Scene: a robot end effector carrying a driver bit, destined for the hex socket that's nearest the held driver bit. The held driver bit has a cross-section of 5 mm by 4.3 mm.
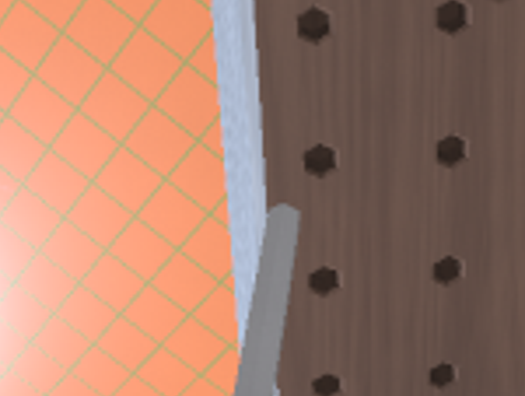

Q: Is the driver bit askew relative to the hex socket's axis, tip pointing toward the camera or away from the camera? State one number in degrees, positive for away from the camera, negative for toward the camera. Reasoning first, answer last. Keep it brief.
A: Tip at [284, 215]
20 mm back along its center line: [266, 320]
If it were straight, that would be at [295, 290]
The difference has a component of 27.8 px away from the camera
At about 7.03 px/mm, that's 27.8 / 7.03 = 4.0 mm
Its rear end leans asin(4.0 / 20) = 12° that way, so its tip points toward the camera
=> -12
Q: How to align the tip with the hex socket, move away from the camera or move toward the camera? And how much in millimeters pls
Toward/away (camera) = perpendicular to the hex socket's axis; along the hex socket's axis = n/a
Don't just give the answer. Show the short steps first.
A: Tip at [284, 215], hex socket at [321, 160]
Gap along the axis ≈ 20.4 mm
Pushed straight in, it lands at [275, 158]
Its miss has a component of 12.1 px toward the camera
Scale that way ≈ 5.83 px/mm
Offset = 12.1 / 5.83 = 2.1 mm
=> Away, 2.1 mm
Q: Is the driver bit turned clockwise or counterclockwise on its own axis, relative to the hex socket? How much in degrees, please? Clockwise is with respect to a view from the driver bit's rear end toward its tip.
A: Hard to tell from this view: probably between 15° clockwise and 14° counterclockwise. A closer look or another angle would help.
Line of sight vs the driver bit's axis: 41°
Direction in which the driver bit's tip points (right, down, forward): [0.15, -0.61, 0.78]
